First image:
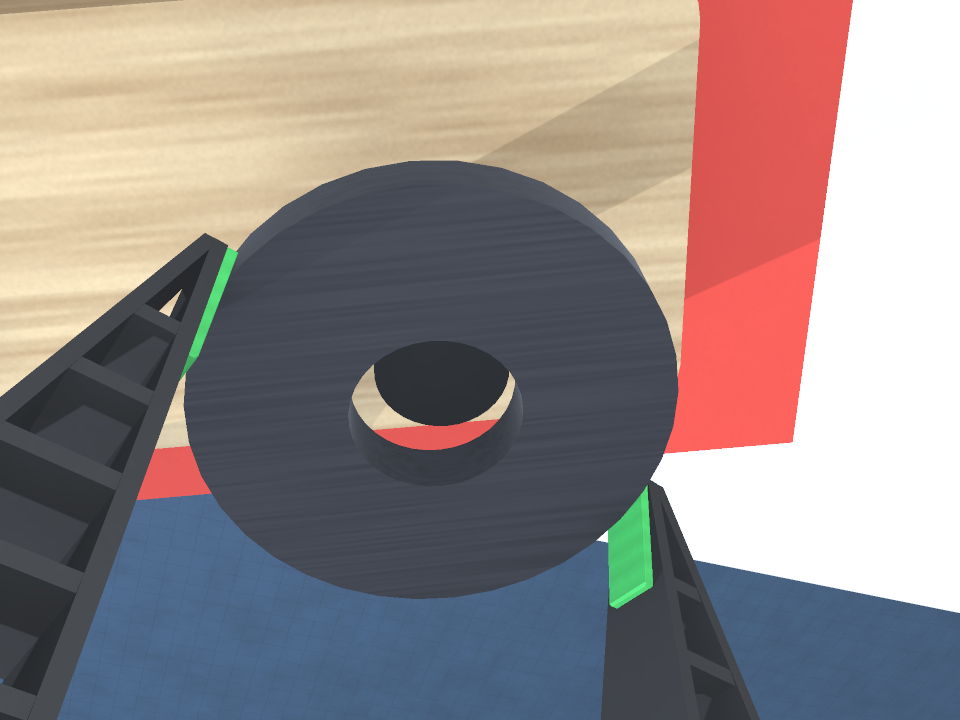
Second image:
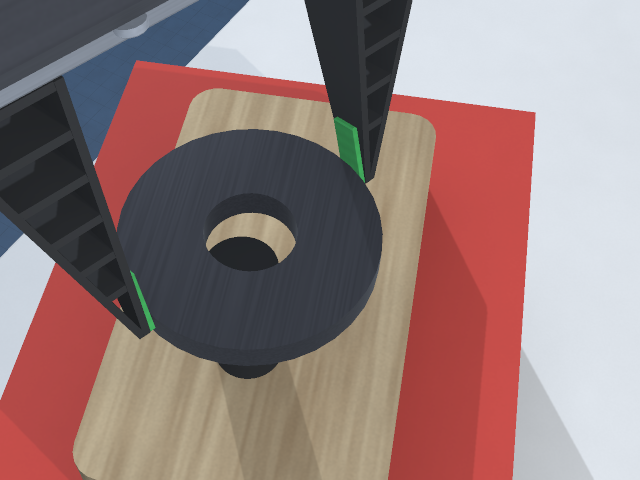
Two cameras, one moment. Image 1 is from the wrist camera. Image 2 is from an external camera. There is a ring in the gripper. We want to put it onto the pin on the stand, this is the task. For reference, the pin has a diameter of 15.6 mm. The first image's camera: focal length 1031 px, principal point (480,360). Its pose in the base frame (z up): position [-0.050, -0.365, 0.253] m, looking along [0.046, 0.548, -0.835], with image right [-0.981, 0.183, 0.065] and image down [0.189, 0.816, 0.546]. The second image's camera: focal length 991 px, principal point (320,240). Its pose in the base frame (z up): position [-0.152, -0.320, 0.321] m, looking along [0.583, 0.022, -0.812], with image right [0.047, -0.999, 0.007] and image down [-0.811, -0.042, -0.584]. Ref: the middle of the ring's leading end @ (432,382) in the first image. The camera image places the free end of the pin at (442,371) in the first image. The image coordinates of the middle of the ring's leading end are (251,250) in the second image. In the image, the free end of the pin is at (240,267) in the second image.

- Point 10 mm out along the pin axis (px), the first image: (445,423)
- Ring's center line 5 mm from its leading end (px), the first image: (435,407)
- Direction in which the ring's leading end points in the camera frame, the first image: [-0.09, -0.51, 0.85]
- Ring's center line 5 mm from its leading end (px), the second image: (250,236)
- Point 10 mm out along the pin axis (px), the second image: (237,238)
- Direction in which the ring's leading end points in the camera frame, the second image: [-0.04, 0.55, 0.83]
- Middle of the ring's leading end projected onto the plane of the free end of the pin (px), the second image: (252,265)
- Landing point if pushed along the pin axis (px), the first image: (431,356)
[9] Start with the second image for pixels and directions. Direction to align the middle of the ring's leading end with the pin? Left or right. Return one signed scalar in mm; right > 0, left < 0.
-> -2.4
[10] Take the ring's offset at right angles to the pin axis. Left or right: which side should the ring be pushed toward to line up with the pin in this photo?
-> left
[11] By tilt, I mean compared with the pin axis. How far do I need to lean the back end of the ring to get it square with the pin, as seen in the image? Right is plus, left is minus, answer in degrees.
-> -2°
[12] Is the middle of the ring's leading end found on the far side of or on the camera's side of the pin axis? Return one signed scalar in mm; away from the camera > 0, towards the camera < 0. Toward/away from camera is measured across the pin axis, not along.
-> 0.3
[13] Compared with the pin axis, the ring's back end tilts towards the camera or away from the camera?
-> Towards
